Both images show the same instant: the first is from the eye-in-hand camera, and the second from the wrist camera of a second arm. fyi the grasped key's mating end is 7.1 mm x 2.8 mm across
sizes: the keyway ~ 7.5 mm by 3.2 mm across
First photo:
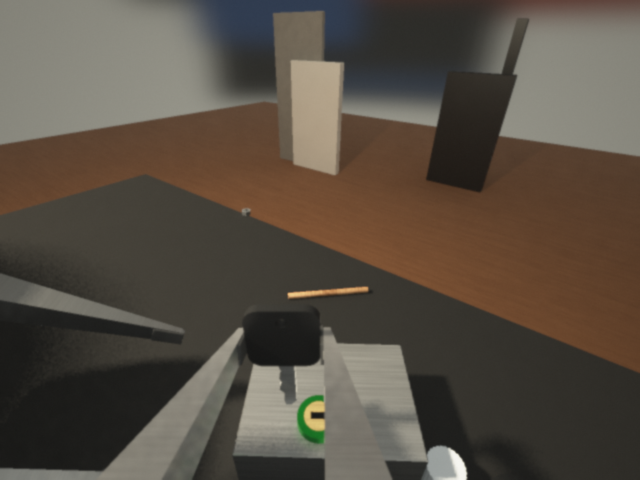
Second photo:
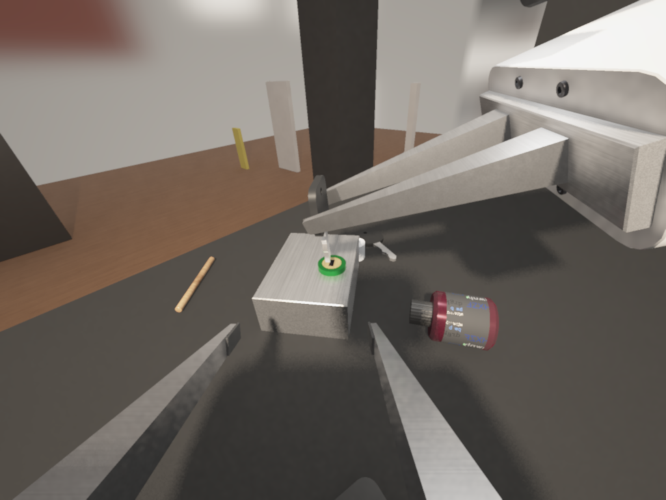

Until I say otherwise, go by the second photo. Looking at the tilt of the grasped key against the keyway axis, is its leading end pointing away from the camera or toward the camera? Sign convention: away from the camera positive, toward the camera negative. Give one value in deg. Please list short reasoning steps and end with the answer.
Leading end at x=328, y=261
50 mm back along its center line: x=316, y=184
If it were straight, that would be at x=322, y=183
The difference has a component of 0.5 px toward the camera
At about 0.65 px/mm, that's 0.5 / 0.65 = 0.8 mm
Its top leans asin(0.8 / 50) = 1° that way, so its leading end points away from the camera
So: 1
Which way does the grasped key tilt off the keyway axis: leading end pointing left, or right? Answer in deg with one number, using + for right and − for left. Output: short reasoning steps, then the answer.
Leading end at x=328, y=261
50 mm back along its center line: x=316, y=184
If it were straight, that would be at x=322, y=183
The difference has a component of 5.6 px left
At about 1.93 px/mm, that's 5.6 / 1.93 = 2.9 mm
Its top leans asin(2.9 / 50) = 3° that way, so its leading end points right
So: 3
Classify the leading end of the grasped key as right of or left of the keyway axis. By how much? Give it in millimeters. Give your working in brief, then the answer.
Leading end at x=328, y=261, keyway at x=331, y=262
Gap along the axis ≈ 10.6 mm
Pushed straight in, it lands at x=329, y=274
Its miss has a component of 3.5 px left
Scale that way ≈ 1.5 px/mm
Offset = 3.5 / 1.5 = 2.3 mm
So: 2.3 mm left
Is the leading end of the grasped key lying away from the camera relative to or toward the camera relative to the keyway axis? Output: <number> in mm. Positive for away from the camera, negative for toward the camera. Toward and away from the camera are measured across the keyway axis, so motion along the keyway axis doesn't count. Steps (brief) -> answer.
The second photo: leading end at x=328, y=261, keyway at x=331, y=262
The first photo: leading end at x=289, y=401, keyway at x=318, y=415
Let g be the gap along the axis, d the offset away from the second photo's camera, and s the offset to the right in the second photo
s ≈ -2.3 mm
In the second photo it looks 1.1 mm out along the axis: 0.81 g + 0.59 d = 1.1
In the first photo it looks -12.9 mm across the axis (right is positive): 0.98 d + 0.21 s = -12.9
Solving: g = 10.6 mm, d = -12.7 mm
So: -12.7
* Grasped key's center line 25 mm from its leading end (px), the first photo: x=285, y=361
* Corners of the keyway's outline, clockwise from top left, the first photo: x=310, y=411, x=327, y=412, x=327, y=419, x=310, y=418
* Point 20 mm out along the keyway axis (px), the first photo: x=319, y=388
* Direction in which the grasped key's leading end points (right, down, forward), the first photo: [0.01, 0.88, 0.48]
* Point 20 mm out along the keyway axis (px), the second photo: x=330, y=237
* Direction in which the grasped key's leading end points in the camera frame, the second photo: [0.11, 0.82, 0.56]
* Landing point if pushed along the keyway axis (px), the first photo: x=289, y=415
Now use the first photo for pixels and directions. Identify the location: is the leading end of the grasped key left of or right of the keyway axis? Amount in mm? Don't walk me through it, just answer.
12.8 mm left
